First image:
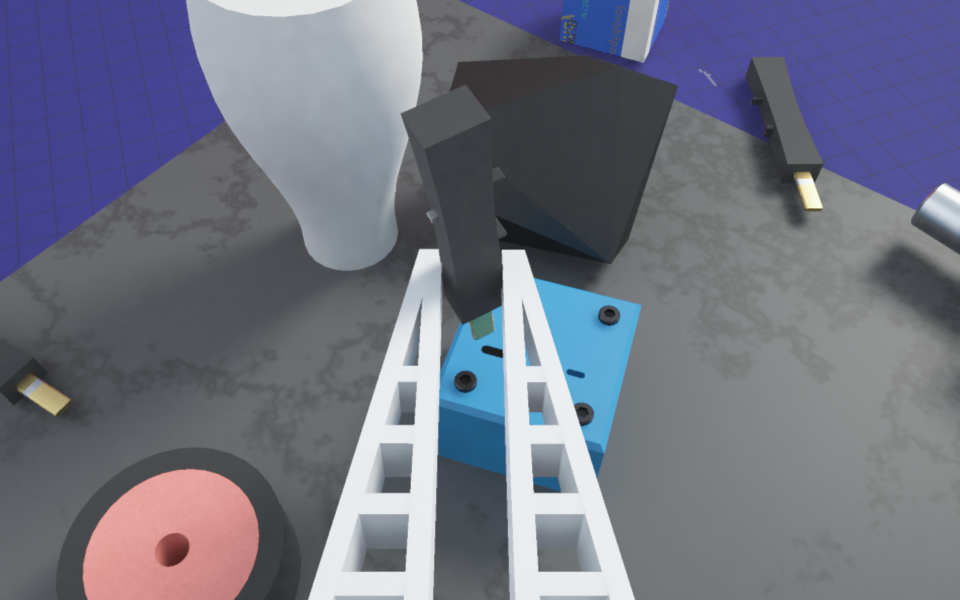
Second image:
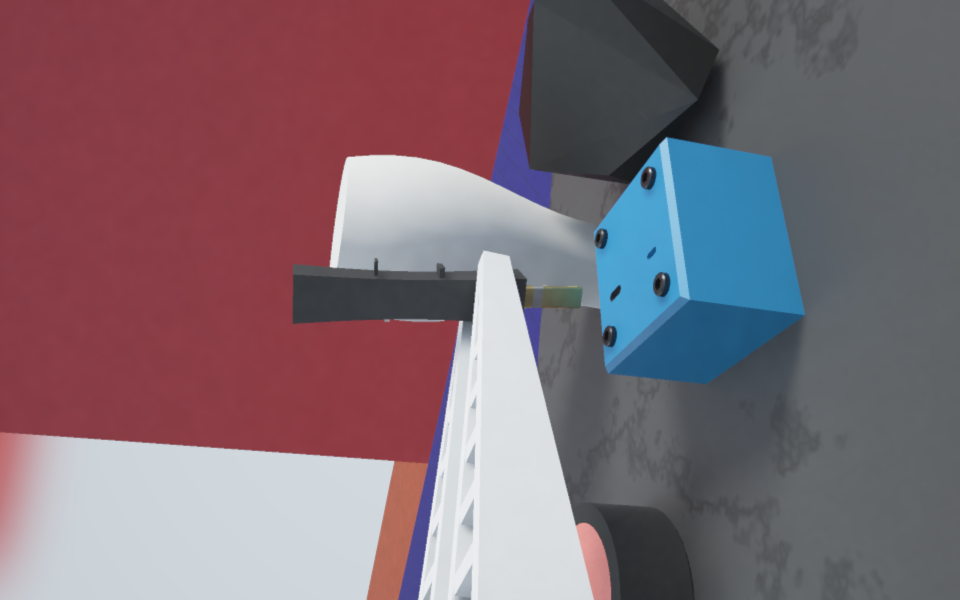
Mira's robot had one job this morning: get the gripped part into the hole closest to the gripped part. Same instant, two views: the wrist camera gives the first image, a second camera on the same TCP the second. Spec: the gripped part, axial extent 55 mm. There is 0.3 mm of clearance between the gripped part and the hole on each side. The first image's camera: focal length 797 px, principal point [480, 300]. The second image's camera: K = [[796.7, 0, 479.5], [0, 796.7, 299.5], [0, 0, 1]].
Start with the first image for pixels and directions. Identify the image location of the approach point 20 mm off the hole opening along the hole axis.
[495, 288]
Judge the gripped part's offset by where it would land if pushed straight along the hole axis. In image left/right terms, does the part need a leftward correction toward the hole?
No
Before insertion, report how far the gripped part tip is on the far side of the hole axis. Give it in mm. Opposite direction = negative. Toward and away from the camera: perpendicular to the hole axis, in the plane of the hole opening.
-0.4
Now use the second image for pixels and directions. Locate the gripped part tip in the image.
[580, 297]
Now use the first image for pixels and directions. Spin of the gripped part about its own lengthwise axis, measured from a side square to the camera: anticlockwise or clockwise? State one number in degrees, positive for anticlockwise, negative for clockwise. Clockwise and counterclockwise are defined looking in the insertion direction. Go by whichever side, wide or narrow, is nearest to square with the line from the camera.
19
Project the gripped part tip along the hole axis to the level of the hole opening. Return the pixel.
[483, 353]
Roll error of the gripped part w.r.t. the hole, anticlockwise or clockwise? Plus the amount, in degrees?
anticlockwise, 45°
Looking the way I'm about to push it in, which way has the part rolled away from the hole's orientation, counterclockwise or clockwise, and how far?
Counterclockwise, 45°.
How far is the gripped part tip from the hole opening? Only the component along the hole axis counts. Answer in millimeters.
6.7 mm
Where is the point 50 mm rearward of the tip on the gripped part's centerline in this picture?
[450, 143]
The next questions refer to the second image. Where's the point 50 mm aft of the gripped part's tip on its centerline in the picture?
[321, 293]
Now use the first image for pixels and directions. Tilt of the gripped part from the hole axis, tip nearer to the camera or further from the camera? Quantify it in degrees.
further, 4°
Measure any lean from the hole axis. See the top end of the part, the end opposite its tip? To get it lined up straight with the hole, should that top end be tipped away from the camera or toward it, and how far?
Away from the camera, 4 degrees.
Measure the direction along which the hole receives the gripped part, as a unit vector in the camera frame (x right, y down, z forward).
[0.00, 0.58, 0.81]
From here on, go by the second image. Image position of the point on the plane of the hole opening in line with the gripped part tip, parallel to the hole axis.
[612, 301]
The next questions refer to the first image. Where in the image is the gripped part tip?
[483, 333]
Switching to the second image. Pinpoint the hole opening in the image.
[615, 293]
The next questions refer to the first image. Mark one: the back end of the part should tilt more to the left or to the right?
right
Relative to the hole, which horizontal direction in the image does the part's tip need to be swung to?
Left
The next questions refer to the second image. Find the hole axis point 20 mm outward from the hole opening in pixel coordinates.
[518, 280]
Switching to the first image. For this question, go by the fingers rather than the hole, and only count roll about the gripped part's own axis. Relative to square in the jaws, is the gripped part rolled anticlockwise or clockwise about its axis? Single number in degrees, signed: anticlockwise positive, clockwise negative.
27
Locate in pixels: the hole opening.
[494, 351]
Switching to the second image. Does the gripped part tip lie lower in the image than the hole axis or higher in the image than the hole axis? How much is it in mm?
lower, 1.7 mm
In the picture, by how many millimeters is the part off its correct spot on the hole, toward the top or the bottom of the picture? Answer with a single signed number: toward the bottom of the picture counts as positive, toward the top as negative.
+1.7 mm
